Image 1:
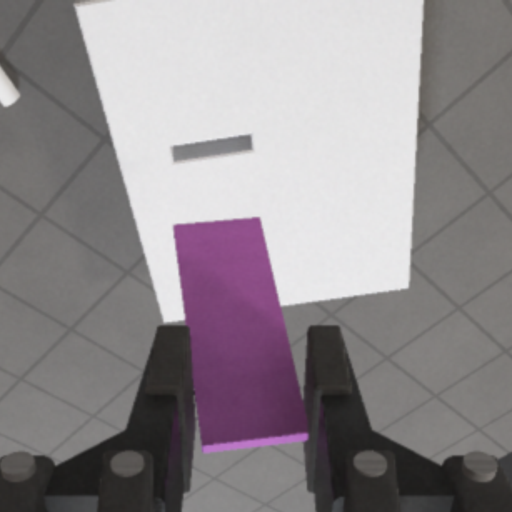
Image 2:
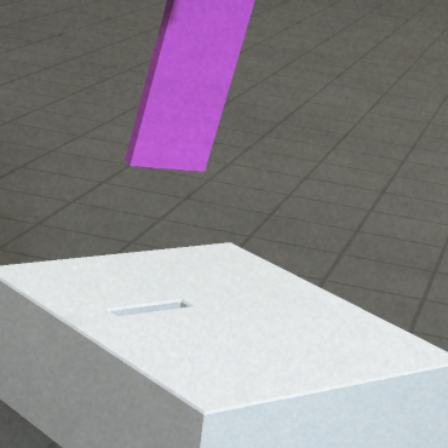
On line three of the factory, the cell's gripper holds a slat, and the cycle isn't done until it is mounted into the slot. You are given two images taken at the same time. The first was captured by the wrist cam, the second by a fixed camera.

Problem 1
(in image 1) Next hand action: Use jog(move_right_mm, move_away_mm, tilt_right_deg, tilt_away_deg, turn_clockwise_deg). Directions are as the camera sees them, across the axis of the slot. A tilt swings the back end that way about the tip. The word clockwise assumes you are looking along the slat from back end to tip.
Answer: jog(0.1, 0.0, -5, -10, -7)
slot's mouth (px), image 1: [211, 148]
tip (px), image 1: [216, 224]
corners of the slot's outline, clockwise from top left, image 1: [169, 147], [251, 134], [253, 150], [173, 162]
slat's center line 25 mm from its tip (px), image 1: [232, 311]
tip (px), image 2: [165, 166]
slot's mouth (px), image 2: [150, 307]
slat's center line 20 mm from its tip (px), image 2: [187, 84]
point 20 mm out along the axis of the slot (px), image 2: [159, 226]
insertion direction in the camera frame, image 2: [-0.14, 0.92, 0.36]
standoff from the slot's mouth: 34.3 mm
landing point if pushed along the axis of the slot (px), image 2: [150, 307]
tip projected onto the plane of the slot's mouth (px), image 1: [211, 149]
